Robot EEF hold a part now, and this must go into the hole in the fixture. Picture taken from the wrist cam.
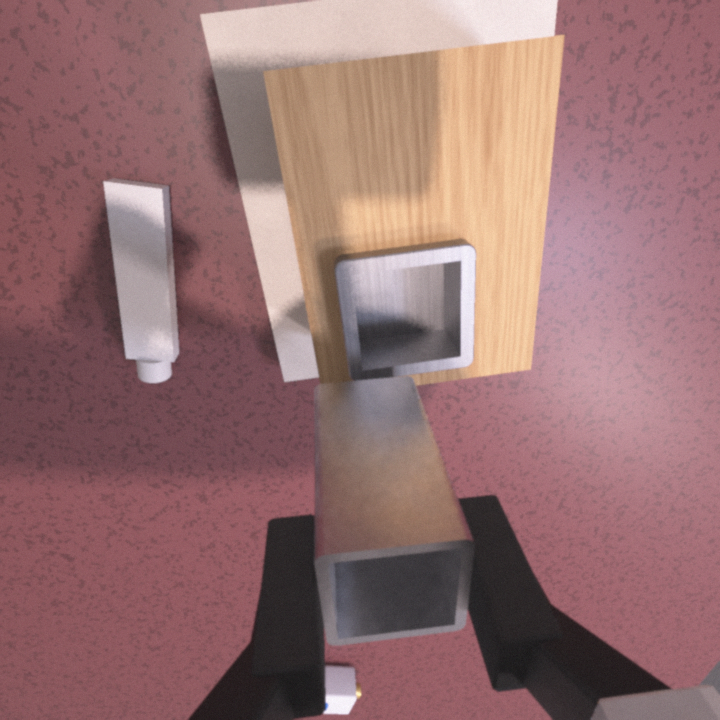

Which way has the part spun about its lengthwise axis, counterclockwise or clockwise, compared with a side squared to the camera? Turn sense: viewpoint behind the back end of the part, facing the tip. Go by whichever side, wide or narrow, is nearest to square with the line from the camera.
clockwise

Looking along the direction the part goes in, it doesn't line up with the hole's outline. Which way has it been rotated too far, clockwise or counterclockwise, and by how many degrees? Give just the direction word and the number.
clockwise 3

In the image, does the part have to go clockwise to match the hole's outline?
No.

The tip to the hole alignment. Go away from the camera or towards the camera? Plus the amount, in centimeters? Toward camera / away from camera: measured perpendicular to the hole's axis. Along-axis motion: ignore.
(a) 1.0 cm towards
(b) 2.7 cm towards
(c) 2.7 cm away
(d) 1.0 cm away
b

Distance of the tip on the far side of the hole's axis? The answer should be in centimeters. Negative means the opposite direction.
2.7

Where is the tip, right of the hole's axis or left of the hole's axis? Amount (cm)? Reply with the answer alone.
2.1 cm left

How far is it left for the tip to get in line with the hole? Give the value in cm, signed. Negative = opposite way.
-2.1

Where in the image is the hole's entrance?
(409, 318)

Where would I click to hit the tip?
(366, 420)

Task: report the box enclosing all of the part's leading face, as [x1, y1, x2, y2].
[313, 375, 414, 461]

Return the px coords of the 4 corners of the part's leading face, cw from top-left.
(313, 384), (414, 375), (413, 452), (322, 461)

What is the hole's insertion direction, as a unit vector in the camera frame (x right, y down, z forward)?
[-0.09, -0.49, 0.87]

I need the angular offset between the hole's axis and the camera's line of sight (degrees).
27

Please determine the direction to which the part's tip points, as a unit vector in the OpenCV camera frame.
[-0.09, -0.49, 0.87]

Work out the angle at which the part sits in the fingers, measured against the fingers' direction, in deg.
0

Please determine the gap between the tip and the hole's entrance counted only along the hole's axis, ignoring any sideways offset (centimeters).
0.6

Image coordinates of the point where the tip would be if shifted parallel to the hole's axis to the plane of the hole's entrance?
(364, 409)

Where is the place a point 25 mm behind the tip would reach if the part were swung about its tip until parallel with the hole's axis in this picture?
(376, 478)

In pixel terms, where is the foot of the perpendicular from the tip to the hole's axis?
(413, 327)
